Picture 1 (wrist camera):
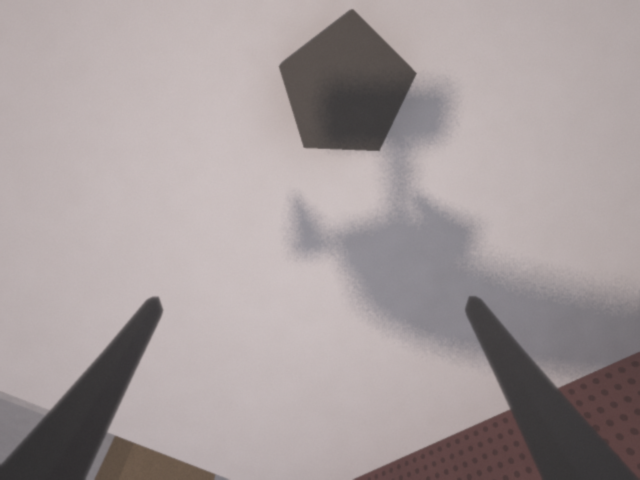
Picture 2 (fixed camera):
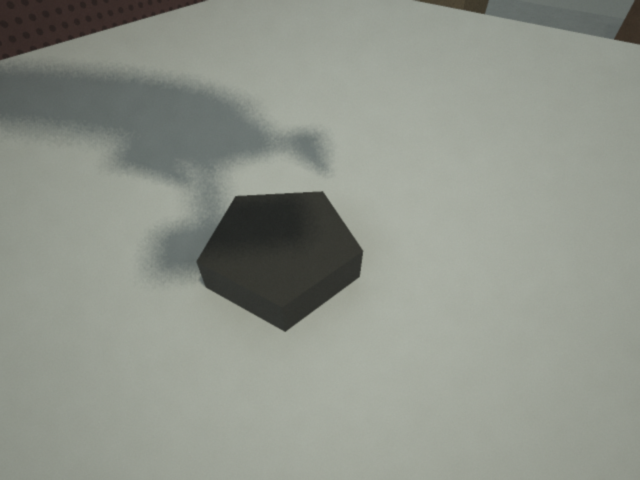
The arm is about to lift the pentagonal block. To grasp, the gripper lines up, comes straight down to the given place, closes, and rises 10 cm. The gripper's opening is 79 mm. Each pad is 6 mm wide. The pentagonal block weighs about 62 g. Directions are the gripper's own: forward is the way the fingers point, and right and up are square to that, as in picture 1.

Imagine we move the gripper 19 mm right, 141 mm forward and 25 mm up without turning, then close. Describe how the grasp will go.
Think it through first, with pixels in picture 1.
Open fingertips: (278, 93) and (419, 94)
Their height above the table: 16 mm
Way in: clear.
The fingers overlap it by 4 mm from their tips.
Width at the pads: 67 mm
Once gripped, the pads press on it about 20° from head-on.
Weight: about 62 g
Center of mass: (345, 90), 1 mm horizontally from the middle of where it's gripped
The pads can hold that.
Answer: It's held firmly, and lifts cleanly.

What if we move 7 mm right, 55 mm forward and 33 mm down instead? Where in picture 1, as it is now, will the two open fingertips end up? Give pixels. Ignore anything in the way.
(241, 269) and (419, 269)

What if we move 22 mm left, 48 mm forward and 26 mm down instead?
(166, 268) and (356, 268)
